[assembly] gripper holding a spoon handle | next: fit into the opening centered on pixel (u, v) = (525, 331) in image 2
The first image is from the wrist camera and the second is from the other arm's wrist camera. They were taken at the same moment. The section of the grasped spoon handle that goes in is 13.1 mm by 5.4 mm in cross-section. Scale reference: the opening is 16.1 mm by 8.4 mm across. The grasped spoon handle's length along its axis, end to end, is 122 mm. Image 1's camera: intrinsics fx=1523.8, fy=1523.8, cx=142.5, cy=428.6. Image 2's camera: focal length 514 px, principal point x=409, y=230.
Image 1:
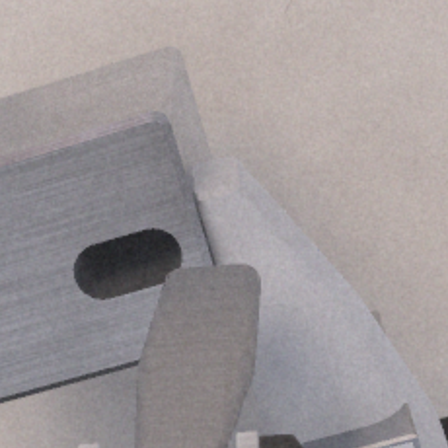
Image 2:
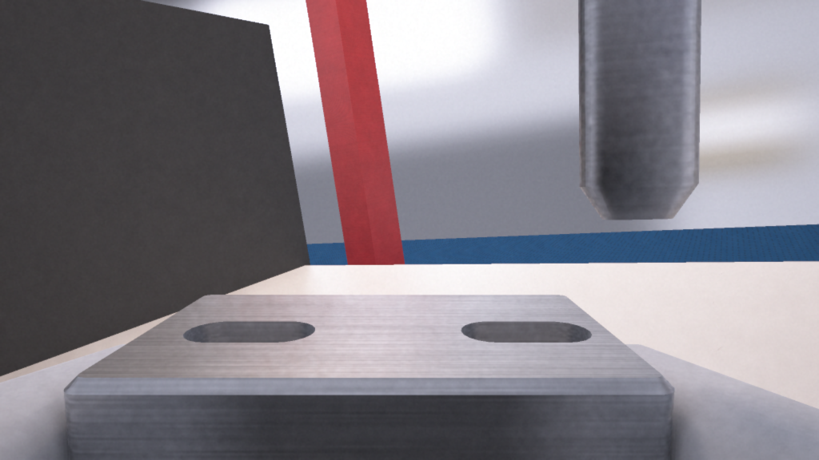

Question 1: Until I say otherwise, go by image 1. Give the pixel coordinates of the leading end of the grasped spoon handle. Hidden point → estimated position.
x=213, y=278
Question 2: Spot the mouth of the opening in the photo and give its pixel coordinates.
x=127, y=264
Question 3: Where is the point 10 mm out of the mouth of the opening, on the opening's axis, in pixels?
x=123, y=283
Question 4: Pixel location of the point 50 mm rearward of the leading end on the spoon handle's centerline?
x=190, y=396
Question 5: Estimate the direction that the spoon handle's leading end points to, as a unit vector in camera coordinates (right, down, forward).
[0.09, -0.34, 0.94]
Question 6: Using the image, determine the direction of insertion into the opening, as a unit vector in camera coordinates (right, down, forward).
[0.05, -0.36, 0.93]
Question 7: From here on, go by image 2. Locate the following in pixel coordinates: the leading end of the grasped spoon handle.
x=637, y=218
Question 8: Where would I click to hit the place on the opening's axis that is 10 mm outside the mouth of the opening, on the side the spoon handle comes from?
x=527, y=252
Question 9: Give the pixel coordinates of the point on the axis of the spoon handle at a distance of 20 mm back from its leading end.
x=637, y=46
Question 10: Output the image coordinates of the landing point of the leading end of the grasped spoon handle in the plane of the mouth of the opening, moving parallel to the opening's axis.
x=630, y=335
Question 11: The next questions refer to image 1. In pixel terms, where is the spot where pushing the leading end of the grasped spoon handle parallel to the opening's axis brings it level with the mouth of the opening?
x=214, y=251
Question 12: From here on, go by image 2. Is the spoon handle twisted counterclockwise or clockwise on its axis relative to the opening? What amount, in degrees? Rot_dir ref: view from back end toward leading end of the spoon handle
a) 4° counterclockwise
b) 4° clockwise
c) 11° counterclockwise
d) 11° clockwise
d
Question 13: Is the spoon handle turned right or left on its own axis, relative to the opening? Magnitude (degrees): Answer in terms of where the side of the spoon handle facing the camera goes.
left, 11°
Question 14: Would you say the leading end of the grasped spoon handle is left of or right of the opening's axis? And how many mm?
right, 12 mm
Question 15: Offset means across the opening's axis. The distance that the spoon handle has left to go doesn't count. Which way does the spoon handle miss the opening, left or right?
right
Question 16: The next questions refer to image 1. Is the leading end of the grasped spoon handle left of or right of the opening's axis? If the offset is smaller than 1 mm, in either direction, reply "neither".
right
